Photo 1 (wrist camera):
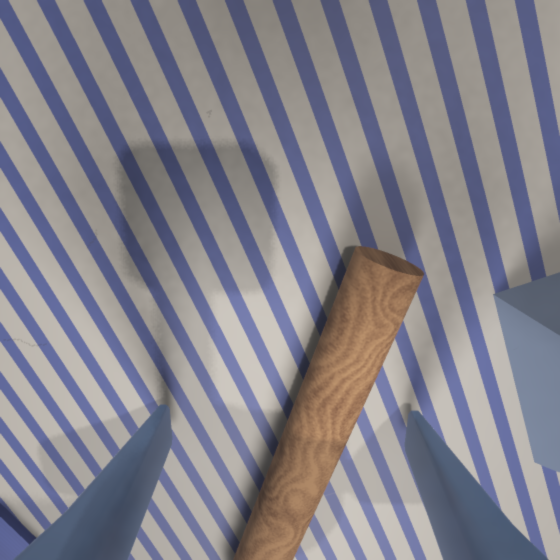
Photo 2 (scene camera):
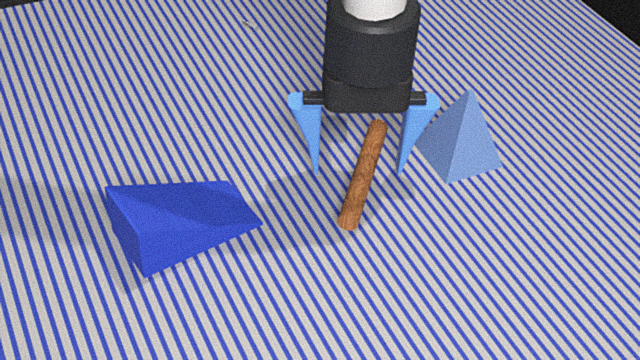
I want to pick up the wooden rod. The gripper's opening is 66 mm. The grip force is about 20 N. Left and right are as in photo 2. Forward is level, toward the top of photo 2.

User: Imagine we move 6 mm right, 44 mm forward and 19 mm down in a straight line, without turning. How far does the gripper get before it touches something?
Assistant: About 10 mm
